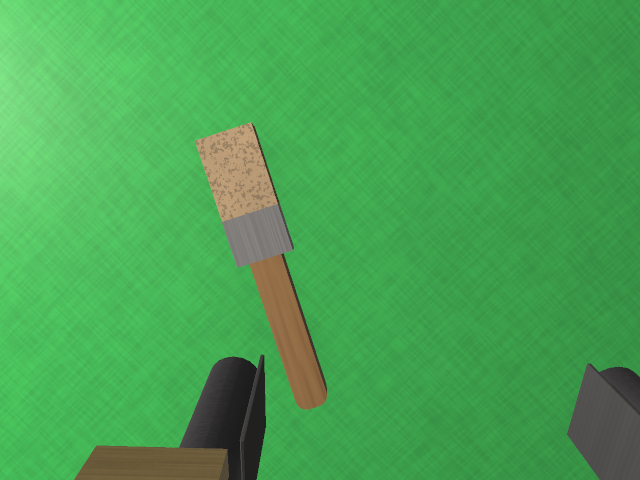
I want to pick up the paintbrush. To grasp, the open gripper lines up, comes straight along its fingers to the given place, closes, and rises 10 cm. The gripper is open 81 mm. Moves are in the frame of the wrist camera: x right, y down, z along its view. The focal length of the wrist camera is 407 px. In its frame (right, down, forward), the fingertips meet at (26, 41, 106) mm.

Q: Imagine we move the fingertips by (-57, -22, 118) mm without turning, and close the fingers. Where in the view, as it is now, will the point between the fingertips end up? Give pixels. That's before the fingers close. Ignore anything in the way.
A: (263, 273)

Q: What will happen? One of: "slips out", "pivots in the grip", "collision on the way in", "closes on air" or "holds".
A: holds

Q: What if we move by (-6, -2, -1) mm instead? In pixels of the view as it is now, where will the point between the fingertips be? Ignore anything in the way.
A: (398, 390)

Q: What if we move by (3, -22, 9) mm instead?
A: (424, 306)

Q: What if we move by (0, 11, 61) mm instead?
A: (383, 365)
